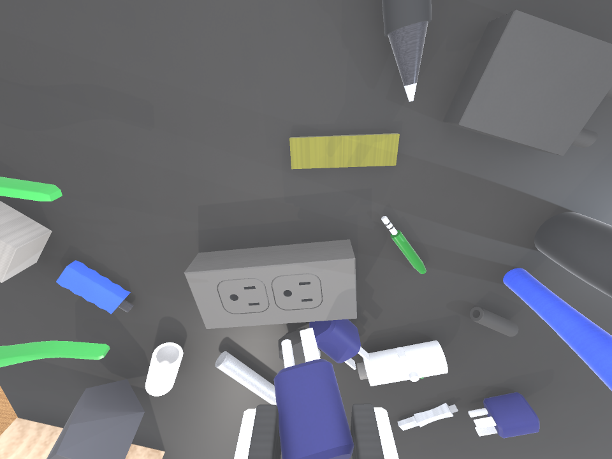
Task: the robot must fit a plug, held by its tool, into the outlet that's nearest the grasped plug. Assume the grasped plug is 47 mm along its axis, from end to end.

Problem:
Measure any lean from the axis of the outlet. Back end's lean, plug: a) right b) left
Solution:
a
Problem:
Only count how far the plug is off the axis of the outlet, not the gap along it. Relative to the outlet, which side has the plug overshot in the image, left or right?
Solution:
Right
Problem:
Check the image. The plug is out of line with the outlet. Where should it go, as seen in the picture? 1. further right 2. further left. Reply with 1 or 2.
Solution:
2
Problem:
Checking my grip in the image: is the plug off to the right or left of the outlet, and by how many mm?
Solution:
Right, 1.6 mm
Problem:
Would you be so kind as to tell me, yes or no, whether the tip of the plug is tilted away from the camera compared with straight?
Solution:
No
